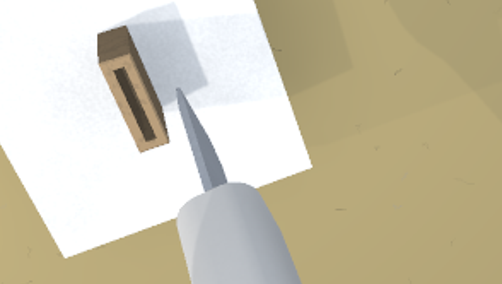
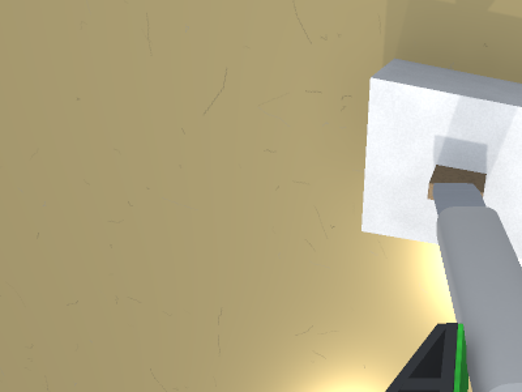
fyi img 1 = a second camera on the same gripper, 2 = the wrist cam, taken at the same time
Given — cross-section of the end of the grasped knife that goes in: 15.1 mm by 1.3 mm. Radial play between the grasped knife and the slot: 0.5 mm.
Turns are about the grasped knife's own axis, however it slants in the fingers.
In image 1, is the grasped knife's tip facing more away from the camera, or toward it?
Away
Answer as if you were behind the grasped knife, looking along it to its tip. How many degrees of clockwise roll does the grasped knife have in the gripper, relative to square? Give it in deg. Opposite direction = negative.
5
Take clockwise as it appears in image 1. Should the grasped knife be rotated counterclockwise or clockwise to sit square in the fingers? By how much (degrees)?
5° counterclockwise
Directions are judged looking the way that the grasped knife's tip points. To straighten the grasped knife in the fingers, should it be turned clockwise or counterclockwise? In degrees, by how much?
5° counterclockwise
